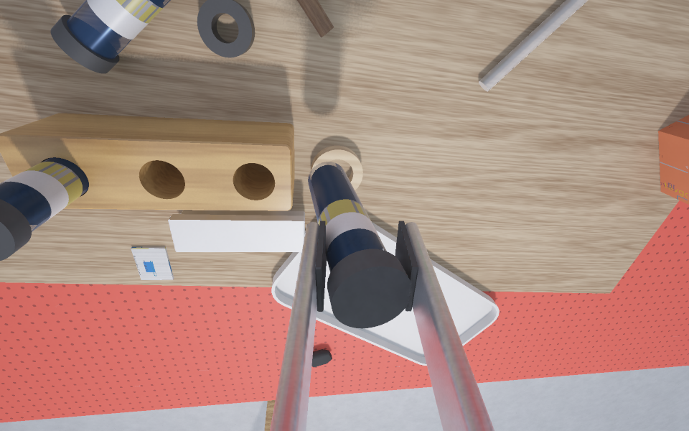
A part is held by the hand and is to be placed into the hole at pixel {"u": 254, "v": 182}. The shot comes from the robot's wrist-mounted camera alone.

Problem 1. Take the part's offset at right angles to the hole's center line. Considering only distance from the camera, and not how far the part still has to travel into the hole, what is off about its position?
It is too close to the camera

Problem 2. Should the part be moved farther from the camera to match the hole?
Yes

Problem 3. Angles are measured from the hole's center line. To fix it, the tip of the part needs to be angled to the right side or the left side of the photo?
It needs to be angled to the right side.

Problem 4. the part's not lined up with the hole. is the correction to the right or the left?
to the left
